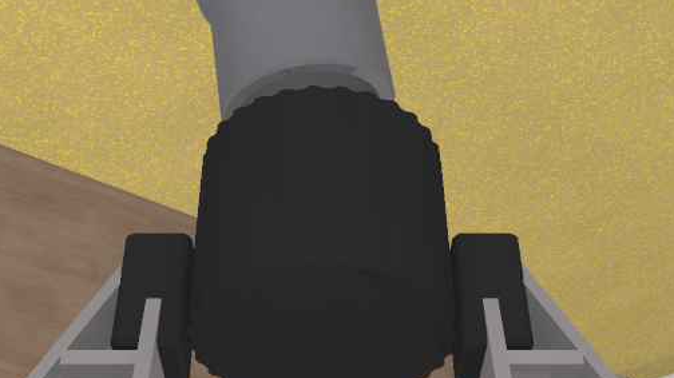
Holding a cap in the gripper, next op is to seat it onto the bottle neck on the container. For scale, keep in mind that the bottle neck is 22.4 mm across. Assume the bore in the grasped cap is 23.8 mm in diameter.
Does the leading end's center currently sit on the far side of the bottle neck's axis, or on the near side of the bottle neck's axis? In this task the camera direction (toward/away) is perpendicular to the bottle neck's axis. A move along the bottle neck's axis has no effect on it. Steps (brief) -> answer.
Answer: Leading end at (321, 169), bottle neck at (309, 112)
Gap along the axis ≈ 10.2 mm
Pushed straight on, it lands at (310, 97)
Its miss has a component of 14.0 px to the near side
Scale that way ≈ 4.17 px/mm
Offset = 14.0 / 4.17 = 3.4 mm
=> Near side
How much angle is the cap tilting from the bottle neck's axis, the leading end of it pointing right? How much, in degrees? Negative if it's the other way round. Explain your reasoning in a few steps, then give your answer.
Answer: Leading end at (321, 169)
20 mm back along its center line: (321, 311)
If it were straight, that would be at (346, 326)
The difference has a component of 21.9 px left
At about 9.15 px/mm, that's 21.9 / 9.15 = 2.4 mm
Its rear end leans asin(2.4 / 20) = 7° that way, so its leading end points right
=> 7
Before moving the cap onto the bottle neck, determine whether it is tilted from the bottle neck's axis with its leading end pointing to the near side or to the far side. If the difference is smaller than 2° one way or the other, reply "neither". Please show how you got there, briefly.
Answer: If it were straight, the cap would be seen about 62° from end-on
It's seen about 50° from end-on
Its rear end leans 62 - 50 = 12° to the near side, so its leading end points to the far side
=> Far side
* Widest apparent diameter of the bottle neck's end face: 168 px
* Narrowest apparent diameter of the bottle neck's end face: 87 px
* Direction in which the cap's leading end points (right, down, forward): [0.00, -0.77, 0.64]
